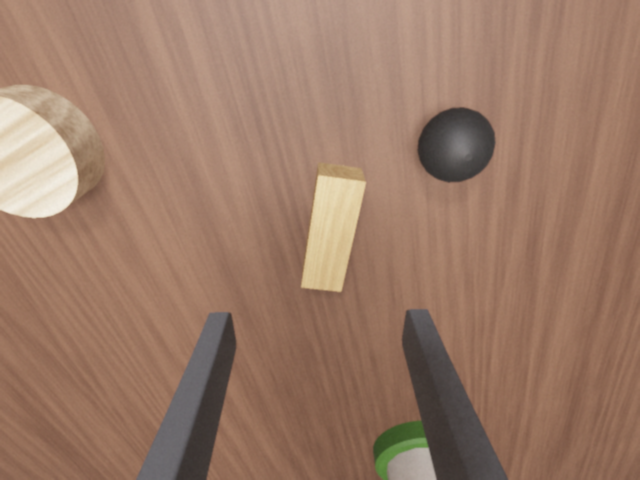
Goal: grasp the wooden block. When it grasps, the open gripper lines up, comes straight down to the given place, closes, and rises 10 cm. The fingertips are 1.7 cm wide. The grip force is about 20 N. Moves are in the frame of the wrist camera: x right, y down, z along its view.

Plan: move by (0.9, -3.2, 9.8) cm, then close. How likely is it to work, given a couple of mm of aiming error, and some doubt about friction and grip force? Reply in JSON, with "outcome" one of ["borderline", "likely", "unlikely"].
{"outcome": "borderline"}

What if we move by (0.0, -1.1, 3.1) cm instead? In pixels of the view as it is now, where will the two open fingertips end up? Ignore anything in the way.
(251, 284) and (386, 282)

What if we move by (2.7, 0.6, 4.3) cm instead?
(316, 317) and (440, 315)

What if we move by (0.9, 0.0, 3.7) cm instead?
(276, 307) and (405, 305)

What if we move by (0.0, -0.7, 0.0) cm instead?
(234, 305) and (403, 302)
